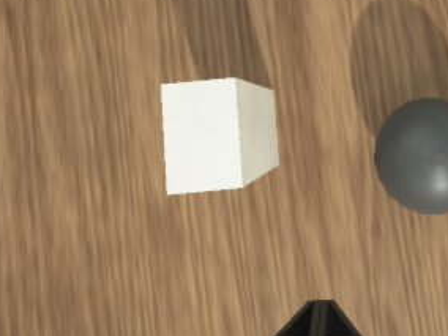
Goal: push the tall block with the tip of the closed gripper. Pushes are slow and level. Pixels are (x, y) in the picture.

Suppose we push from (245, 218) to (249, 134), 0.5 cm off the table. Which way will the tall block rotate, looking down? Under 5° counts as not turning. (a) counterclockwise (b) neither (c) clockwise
b
